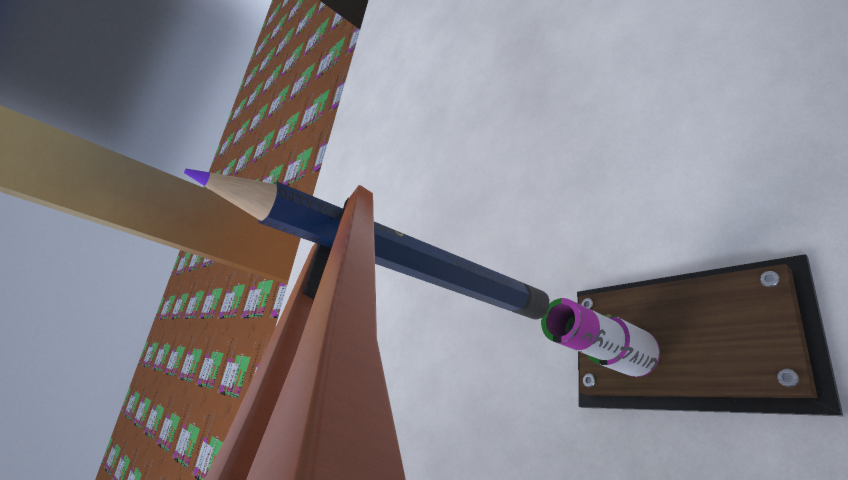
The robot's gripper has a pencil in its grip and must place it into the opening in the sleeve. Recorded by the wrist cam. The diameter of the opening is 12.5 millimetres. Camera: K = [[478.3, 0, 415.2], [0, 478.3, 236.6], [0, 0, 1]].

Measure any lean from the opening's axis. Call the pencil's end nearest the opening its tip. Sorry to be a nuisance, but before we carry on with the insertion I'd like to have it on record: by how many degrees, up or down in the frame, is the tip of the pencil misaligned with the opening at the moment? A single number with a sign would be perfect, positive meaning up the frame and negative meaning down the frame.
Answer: +2°
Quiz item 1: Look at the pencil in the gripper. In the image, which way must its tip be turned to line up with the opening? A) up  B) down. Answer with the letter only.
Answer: B
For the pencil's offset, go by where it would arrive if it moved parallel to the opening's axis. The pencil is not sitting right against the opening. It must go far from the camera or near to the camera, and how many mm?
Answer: Near to the camera, by 3.0 mm.
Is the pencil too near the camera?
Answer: No
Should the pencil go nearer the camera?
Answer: Yes
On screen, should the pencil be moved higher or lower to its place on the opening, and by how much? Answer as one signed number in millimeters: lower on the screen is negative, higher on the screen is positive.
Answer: -1.8 mm
